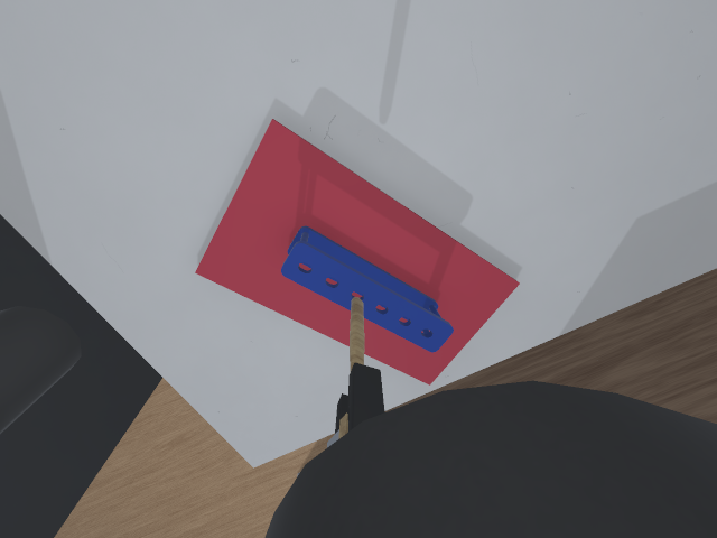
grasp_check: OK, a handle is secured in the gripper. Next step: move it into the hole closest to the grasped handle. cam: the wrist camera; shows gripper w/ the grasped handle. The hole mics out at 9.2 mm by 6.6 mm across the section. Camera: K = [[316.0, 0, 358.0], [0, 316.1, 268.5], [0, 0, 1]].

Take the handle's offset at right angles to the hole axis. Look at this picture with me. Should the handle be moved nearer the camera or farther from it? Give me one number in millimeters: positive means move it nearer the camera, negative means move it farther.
-2 mm

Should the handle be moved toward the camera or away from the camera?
away from the camera

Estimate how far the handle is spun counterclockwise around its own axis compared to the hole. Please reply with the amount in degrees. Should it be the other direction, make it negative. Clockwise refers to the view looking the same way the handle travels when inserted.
-2.9

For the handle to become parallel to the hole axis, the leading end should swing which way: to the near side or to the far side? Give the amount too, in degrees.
near side, 4.1°
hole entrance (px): [357, 296]
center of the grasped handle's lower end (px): [357, 299]
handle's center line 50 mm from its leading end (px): [357, 342]
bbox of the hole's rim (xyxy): [351, 291, 364, 301]
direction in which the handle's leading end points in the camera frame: [0.00, -0.34, 0.94]
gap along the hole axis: 9 mm
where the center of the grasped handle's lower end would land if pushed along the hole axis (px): [356, 293]
